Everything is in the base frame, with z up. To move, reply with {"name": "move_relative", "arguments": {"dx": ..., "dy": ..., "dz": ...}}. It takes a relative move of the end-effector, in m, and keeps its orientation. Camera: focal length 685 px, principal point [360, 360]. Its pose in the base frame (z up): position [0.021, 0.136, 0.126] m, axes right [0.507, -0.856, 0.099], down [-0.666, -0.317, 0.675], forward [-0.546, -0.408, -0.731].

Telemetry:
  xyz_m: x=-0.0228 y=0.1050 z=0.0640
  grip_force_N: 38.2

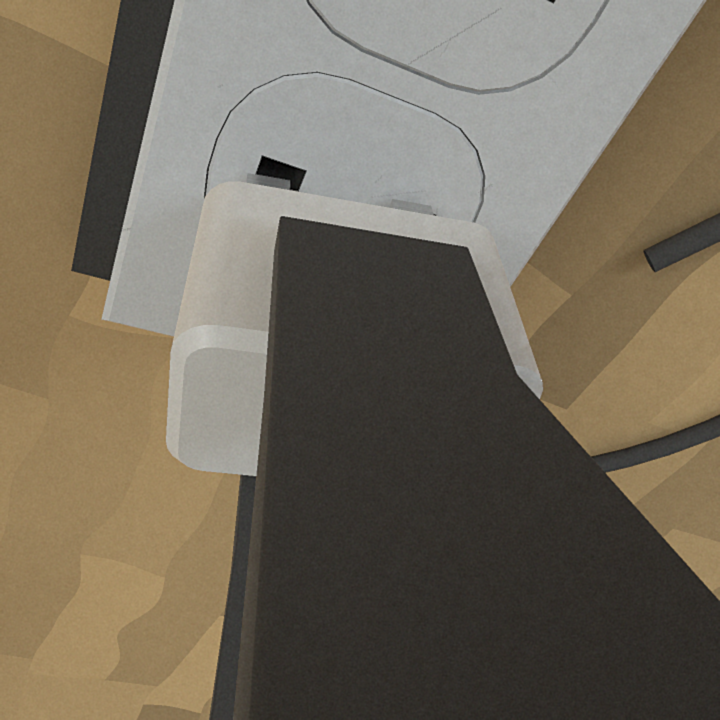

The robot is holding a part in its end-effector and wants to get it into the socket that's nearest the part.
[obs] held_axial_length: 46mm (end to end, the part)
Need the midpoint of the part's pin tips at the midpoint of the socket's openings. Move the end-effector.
{"name": "move_relative", "arguments": {"dx": 0.0003, "dy": -0.0014, "dz": -0.0008}}
